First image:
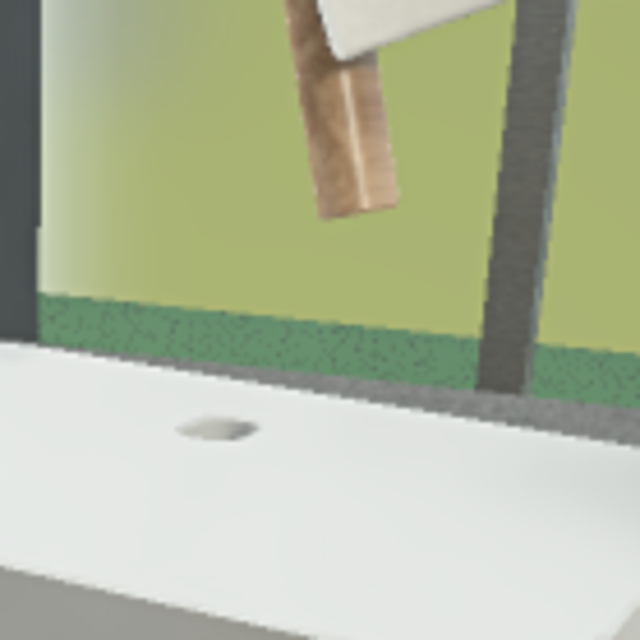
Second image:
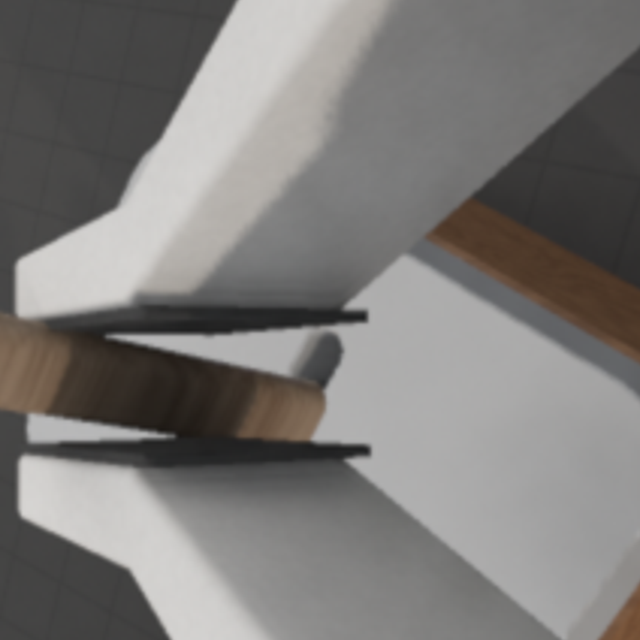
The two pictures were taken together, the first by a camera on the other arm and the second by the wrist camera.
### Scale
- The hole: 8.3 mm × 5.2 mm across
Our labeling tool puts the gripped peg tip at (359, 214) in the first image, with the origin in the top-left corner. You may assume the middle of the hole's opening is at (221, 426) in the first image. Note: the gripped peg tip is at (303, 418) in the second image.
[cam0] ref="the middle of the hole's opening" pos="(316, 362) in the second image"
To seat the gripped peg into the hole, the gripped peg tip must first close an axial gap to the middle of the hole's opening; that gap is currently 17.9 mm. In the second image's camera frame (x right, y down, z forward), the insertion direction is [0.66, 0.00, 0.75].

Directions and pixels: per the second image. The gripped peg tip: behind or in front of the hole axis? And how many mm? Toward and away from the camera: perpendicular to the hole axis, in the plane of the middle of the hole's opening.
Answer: In front, 8.8 mm
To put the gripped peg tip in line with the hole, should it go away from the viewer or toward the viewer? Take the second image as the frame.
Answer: Away
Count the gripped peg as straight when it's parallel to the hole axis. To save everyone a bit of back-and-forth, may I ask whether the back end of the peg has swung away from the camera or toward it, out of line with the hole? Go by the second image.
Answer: Away
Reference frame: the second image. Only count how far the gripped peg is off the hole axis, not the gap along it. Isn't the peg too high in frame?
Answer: No
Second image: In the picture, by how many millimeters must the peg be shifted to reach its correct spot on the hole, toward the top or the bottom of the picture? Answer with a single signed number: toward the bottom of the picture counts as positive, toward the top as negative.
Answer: -6.1 mm
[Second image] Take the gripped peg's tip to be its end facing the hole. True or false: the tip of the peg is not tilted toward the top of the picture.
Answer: True
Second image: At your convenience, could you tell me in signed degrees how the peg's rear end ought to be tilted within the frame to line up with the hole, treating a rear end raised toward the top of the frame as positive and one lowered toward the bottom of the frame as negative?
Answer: -9°
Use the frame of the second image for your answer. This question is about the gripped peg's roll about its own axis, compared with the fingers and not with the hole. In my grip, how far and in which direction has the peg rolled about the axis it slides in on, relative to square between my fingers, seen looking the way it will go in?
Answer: 30° clockwise
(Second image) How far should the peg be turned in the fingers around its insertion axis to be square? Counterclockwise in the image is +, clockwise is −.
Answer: 30°
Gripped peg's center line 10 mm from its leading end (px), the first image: (337, 73)
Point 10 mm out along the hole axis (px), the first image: (227, 301)
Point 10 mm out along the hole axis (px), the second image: (270, 362)
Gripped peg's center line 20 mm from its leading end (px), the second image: (152, 390)
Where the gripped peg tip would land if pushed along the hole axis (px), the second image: (385, 414)
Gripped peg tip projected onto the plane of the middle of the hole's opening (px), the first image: (341, 449)
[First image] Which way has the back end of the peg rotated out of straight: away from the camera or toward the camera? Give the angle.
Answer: Away from the camera, 7°
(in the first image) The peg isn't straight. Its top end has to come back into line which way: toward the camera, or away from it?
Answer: toward
